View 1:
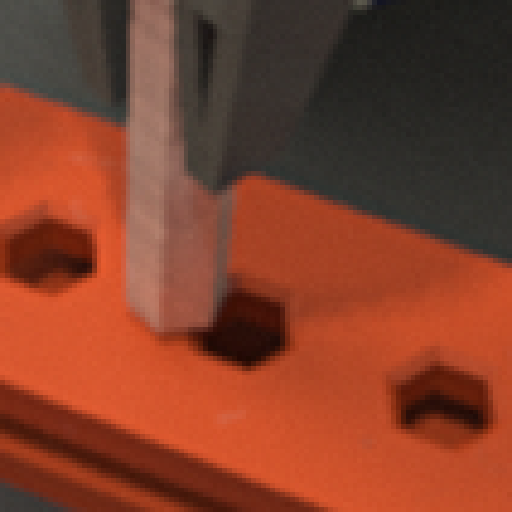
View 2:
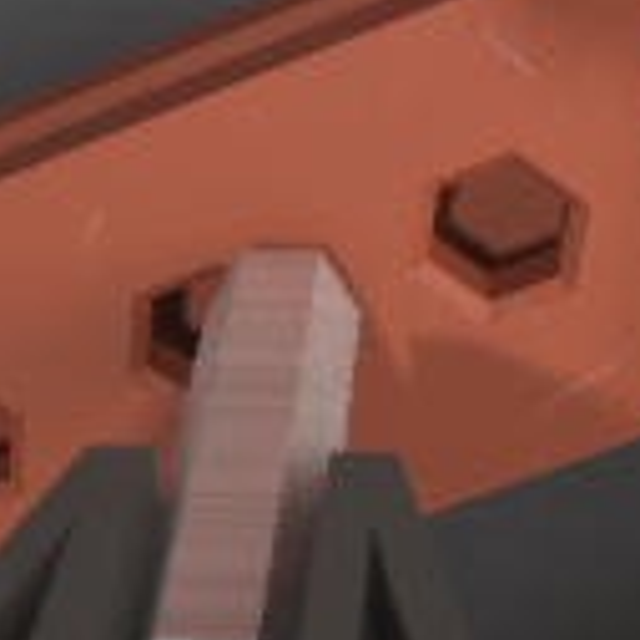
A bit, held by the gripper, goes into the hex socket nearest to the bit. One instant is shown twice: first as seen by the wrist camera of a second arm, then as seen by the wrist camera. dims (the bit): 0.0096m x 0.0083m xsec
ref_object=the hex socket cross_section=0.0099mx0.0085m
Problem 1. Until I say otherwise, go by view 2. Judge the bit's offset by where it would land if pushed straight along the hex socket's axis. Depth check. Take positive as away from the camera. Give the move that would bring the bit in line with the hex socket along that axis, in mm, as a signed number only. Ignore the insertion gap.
+5.0
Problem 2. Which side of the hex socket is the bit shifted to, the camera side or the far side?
The camera side, 5.0 mm.
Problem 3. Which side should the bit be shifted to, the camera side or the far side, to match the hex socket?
The far side, 5.0 mm.
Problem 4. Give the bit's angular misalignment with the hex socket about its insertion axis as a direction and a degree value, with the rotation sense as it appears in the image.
clockwise 23.2 deg
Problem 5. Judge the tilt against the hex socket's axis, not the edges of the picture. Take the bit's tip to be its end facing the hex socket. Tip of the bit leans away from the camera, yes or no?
No
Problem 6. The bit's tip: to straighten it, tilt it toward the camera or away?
Away, by 1.9°.
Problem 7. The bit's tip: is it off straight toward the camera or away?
Toward, by 1.9°.
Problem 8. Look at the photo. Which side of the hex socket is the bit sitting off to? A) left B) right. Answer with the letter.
B
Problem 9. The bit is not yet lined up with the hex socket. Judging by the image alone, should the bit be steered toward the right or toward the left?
Toward the left
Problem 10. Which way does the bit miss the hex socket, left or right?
right
